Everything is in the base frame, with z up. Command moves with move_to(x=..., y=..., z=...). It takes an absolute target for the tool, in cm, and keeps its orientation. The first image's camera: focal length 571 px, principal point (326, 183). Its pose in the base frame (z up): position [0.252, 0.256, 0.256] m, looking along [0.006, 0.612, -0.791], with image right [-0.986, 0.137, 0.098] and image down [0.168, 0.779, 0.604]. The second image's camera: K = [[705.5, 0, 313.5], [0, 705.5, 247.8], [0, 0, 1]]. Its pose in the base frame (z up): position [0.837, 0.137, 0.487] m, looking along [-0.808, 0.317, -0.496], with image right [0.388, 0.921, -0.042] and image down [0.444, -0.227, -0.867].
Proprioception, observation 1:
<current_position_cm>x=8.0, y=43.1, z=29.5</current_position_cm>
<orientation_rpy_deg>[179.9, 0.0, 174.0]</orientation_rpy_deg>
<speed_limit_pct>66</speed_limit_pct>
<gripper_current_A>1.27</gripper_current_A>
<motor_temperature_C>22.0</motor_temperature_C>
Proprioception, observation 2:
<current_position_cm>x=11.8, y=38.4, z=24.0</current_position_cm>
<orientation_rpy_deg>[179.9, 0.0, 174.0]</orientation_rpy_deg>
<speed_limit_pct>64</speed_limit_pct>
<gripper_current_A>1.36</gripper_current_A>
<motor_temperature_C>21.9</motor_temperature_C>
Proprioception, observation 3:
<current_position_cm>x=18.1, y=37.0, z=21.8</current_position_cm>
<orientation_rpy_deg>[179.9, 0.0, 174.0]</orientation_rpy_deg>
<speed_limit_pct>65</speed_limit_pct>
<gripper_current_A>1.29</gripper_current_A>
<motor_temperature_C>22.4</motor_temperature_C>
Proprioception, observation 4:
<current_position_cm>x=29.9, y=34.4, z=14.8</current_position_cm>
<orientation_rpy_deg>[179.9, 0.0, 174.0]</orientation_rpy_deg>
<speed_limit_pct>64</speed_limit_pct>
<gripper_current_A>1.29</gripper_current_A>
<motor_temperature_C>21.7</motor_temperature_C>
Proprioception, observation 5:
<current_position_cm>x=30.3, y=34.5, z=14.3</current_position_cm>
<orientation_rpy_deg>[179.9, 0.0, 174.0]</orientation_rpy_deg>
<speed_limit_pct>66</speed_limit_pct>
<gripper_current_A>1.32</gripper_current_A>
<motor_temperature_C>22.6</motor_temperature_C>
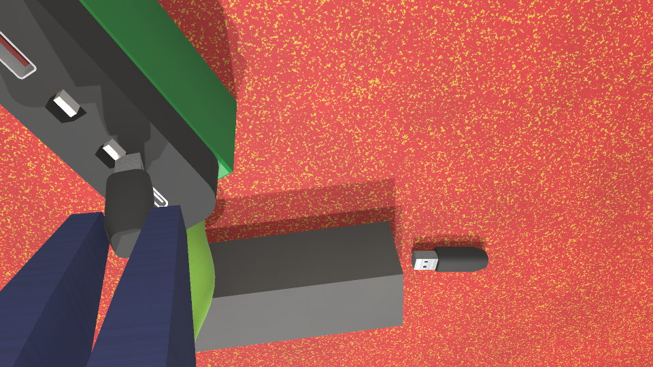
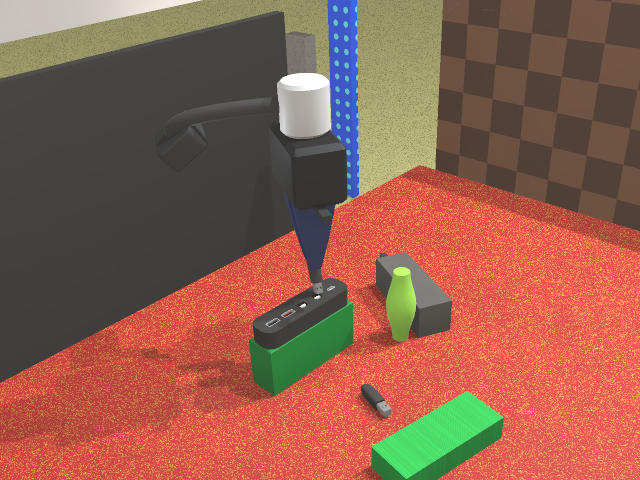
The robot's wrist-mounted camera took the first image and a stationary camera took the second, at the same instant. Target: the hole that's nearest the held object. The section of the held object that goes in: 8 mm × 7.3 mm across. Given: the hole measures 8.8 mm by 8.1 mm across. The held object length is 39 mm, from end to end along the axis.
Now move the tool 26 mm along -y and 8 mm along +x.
move_to(x=31.1, y=31.9, z=14.3)
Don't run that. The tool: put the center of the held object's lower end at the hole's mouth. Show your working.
Now at x=30.3, y=34.5, z=14.3
Move by x=0.4, y=-0.4, z=-0.1
x: 30.3 + 0.4 = 30.7
y: 34.5 - 0.4 = 34.1
z: 14.3 - 0.1 = 14.2
Answer: move_to(x=30.7, y=34.1, z=14.2)
